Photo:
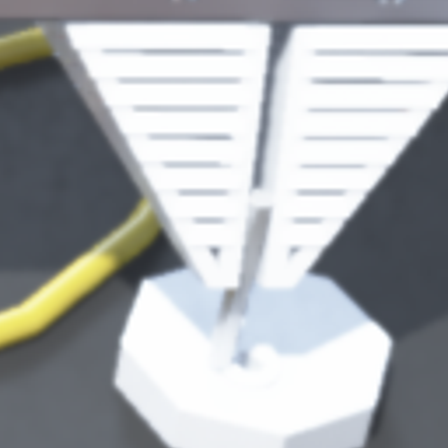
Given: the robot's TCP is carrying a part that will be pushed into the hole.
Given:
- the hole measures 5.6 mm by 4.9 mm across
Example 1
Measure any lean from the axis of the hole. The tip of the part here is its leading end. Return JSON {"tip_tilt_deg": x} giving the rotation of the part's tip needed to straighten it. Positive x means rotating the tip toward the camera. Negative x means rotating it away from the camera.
{"tip_tilt_deg": 3}
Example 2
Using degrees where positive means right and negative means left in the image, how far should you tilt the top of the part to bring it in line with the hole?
-2°
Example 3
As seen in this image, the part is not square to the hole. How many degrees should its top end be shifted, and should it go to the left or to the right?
2 degrees, to the left
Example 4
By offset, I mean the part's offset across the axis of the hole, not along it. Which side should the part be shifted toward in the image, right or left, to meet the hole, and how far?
Right, 5.4 mm
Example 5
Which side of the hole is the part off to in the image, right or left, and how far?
Left, 5.4 mm
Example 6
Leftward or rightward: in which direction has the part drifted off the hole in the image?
Leftward
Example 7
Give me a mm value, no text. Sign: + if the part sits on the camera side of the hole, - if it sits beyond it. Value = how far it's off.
1.9
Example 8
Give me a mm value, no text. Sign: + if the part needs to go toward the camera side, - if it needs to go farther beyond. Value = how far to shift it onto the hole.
-1.9
